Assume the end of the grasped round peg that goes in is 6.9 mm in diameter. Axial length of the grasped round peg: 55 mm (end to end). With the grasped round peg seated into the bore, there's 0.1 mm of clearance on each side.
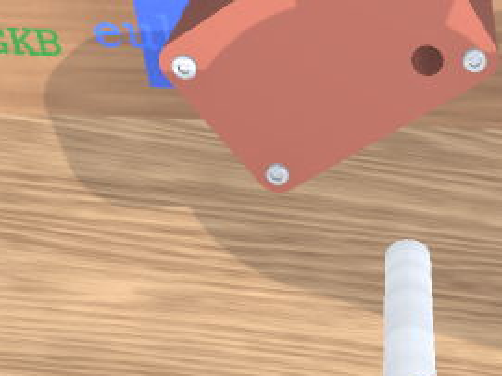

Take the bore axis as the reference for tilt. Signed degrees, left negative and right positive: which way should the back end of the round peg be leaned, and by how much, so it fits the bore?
-2°

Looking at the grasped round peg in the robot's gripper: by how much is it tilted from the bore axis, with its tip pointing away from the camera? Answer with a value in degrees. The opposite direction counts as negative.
0

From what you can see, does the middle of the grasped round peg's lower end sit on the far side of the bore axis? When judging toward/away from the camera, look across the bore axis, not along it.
no

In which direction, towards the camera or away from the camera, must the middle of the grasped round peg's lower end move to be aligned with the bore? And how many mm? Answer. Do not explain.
away, 1.9 mm

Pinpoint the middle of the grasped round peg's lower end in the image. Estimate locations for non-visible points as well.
(407, 254)

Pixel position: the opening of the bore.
(427, 60)

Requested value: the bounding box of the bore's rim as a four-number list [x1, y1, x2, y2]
[411, 45, 443, 75]

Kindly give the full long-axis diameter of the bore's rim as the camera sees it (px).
32 px

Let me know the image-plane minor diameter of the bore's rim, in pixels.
30 px

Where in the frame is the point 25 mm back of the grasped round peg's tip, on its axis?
(409, 363)

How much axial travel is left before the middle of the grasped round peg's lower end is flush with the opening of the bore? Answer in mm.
76.6 mm

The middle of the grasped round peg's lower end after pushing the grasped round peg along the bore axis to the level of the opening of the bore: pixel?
(414, 51)
